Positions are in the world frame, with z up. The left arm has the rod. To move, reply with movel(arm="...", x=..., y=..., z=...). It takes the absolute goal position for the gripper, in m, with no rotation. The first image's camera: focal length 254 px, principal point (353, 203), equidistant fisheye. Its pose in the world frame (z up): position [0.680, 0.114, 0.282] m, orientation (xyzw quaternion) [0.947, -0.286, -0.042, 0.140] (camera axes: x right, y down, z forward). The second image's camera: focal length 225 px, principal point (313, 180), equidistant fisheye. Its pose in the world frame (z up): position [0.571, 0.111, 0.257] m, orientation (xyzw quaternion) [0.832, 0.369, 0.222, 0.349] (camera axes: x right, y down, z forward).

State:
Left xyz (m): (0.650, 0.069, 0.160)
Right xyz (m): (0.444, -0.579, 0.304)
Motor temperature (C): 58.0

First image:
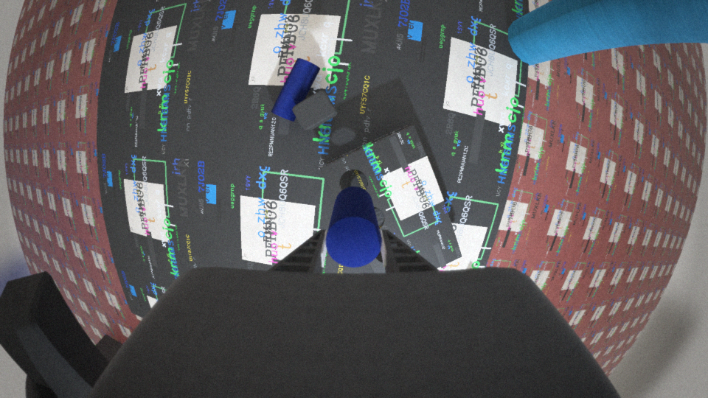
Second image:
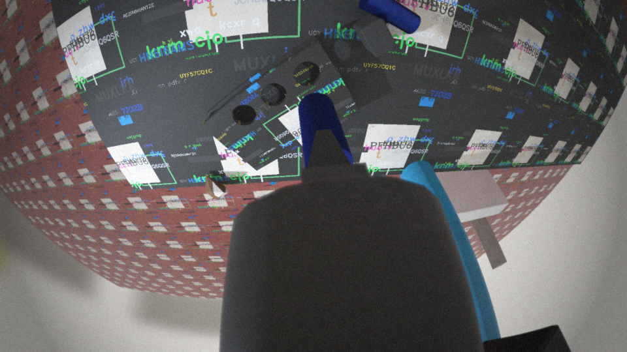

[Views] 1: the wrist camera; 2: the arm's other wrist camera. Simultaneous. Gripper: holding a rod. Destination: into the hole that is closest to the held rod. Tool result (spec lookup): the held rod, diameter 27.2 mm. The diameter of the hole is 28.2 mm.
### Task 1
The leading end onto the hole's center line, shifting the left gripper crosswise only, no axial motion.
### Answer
movel(arm="left", x=0.650, y=0.069, z=0.160)

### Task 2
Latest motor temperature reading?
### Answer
58.0 C

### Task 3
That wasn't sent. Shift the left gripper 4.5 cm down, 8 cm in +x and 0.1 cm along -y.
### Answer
movel(arm="left", x=0.730, y=0.068, z=0.115)
